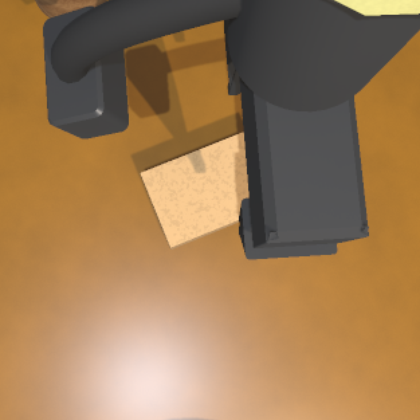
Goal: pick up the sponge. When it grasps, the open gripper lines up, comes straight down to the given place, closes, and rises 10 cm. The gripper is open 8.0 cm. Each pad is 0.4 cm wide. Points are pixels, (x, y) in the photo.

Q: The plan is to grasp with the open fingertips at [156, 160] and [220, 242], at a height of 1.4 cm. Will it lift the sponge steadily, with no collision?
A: Yes
